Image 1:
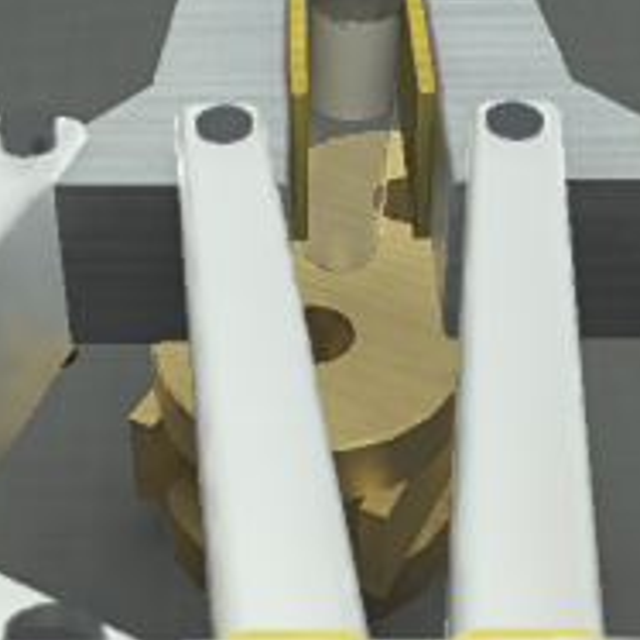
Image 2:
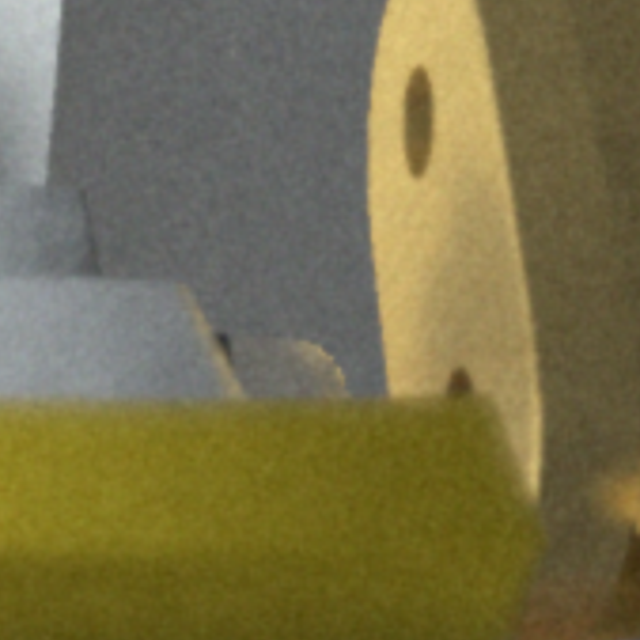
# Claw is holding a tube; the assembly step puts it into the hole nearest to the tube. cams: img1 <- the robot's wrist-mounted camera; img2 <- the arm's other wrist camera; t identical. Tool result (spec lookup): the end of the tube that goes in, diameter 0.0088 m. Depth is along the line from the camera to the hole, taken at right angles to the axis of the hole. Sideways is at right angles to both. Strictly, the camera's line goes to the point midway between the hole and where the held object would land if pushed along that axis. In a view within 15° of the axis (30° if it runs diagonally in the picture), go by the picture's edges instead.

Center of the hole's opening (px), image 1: [312, 334]
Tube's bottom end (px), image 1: [336, 262]
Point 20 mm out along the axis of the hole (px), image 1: [311, 184]
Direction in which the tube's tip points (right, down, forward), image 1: [-0.04, 0.83, 0.55]
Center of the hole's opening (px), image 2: [459, 428]
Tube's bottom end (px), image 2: [342, 397]
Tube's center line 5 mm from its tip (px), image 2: [275, 397]
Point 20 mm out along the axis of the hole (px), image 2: [192, 434]
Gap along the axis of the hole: 9.2 mm
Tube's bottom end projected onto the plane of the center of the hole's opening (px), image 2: [463, 394]
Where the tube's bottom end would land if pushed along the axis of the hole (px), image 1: [336, 328]
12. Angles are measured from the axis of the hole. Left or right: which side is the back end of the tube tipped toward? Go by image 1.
Right
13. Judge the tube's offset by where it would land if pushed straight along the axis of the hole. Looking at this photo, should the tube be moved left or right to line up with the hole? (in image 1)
It should be moved left.
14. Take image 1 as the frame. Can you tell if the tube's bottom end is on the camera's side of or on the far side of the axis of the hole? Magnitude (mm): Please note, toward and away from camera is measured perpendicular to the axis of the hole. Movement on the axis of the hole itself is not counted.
Far side, 0.9 mm
